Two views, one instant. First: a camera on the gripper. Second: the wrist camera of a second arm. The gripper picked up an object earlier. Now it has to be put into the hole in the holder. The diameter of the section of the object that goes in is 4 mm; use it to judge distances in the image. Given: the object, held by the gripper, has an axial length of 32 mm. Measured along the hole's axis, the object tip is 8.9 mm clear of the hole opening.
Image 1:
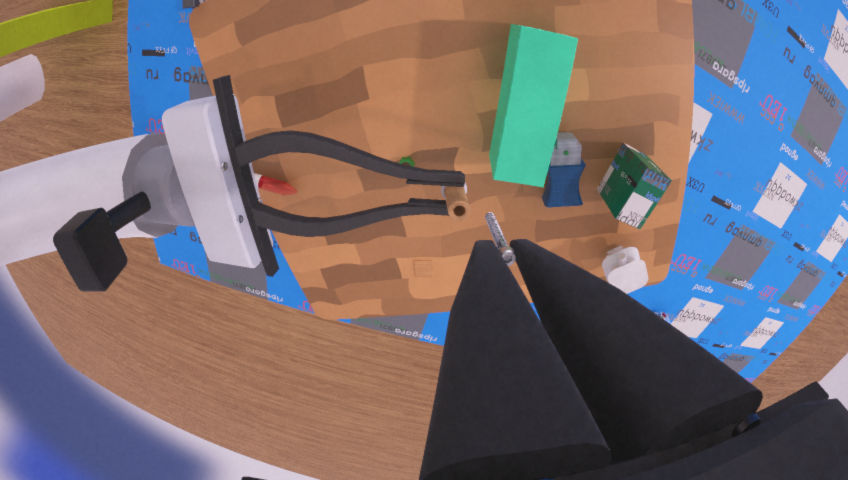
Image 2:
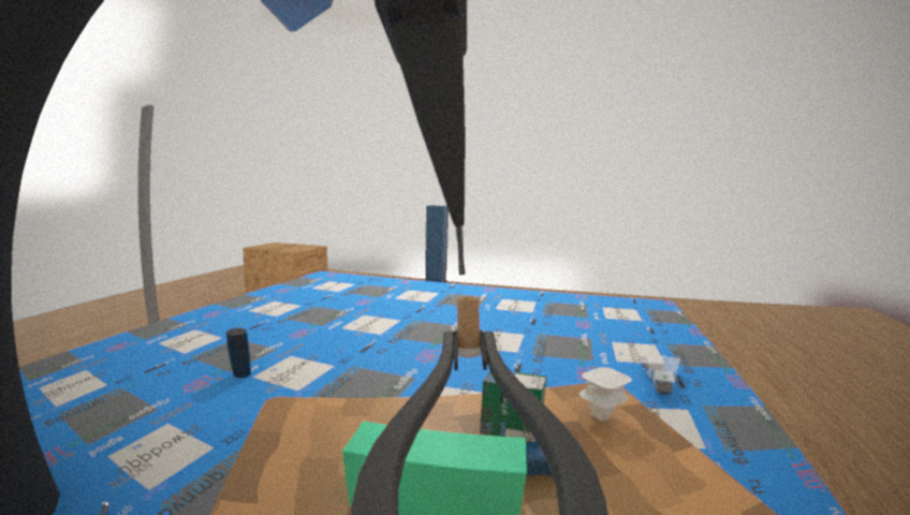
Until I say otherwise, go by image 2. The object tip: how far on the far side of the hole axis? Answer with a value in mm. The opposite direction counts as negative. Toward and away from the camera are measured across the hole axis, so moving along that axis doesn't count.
11
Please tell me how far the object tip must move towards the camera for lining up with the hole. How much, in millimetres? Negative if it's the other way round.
11
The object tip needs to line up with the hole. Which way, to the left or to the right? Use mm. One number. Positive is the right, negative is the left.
2
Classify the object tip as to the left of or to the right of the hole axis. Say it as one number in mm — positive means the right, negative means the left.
-2
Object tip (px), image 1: (489,216)
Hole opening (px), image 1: (459,211)
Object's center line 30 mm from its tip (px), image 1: (506,255)
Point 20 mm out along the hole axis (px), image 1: (465,235)
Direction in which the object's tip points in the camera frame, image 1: [-0.03, -0.49, 0.87]
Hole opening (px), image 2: (467,297)
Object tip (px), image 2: (462,275)
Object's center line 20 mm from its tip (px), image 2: (459,231)
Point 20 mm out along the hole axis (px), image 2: (466,251)
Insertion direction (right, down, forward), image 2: [0.03, 1.00, 0.03]
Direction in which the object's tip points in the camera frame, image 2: [0.07, 1.00, 0.02]
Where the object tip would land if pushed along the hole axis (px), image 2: (462,294)
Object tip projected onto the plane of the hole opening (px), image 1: (485,206)
